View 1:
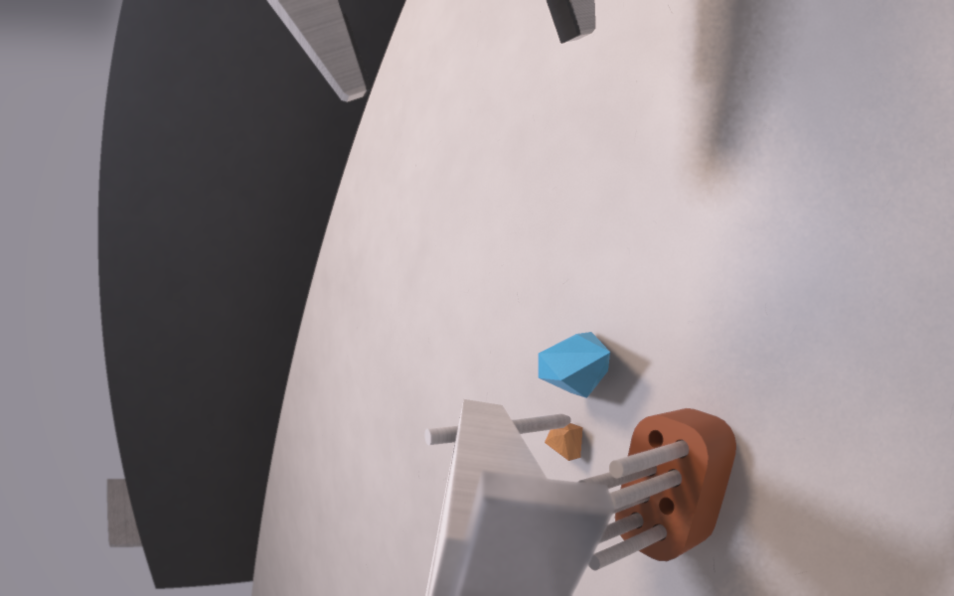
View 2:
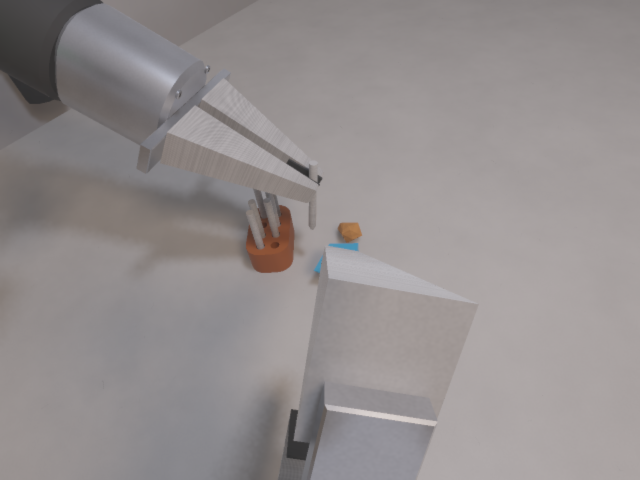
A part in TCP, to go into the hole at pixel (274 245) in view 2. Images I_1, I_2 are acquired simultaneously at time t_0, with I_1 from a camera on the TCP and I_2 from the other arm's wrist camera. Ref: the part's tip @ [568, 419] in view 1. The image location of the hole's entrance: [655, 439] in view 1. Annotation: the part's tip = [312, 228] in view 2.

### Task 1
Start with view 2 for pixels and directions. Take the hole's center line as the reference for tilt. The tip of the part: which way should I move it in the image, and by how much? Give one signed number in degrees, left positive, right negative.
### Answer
-8°
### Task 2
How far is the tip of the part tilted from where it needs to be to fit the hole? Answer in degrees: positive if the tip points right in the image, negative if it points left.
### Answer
-8°
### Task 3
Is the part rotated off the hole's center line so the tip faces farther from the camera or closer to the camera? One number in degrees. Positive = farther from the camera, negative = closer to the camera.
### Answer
-1
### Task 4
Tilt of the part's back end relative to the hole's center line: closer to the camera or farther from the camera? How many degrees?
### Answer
1 degree farther
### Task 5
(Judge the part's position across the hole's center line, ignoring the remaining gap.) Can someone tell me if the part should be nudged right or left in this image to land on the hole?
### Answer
It should be nudged left.
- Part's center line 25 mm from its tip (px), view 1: [508, 428]
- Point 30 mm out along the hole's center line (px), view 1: [597, 454]
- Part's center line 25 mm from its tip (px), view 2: [312, 200]
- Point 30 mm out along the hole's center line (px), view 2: [266, 215]
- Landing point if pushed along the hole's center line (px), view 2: [314, 241]
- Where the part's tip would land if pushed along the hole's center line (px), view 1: [594, 415]
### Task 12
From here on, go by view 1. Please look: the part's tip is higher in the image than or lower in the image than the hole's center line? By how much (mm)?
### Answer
13 mm higher
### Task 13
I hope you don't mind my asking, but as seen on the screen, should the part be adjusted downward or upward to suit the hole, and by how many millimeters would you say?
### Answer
Downward, 13 mm
